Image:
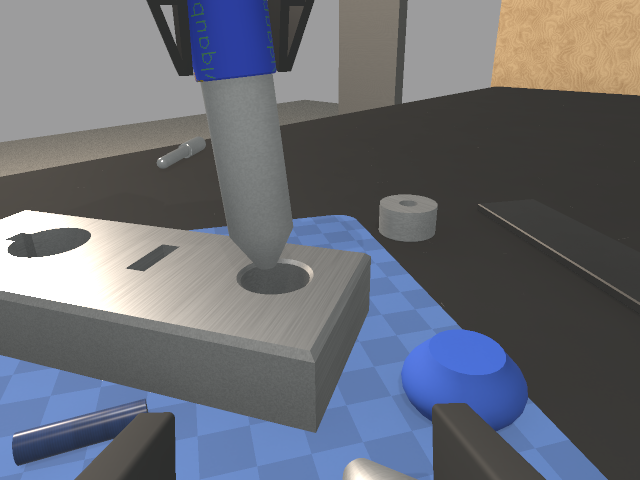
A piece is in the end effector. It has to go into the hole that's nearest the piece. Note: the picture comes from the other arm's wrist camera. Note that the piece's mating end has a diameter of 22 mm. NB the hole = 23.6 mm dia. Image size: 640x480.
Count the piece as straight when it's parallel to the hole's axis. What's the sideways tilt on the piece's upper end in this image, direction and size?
Left, 5°
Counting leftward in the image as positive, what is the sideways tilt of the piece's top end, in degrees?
5°
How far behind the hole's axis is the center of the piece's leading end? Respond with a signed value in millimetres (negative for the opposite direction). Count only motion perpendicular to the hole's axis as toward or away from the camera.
5.3
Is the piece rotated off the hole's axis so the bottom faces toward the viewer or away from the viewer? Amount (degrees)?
toward, 4°
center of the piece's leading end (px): x=267, y=265
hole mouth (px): x=275, y=275
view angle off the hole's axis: 62°
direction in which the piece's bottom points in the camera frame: [0.11, 0.93, 0.35]
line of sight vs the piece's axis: 67°
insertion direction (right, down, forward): [0.01, 0.92, 0.40]
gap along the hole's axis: 1.2 mm
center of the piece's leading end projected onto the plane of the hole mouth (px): x=267, y=268
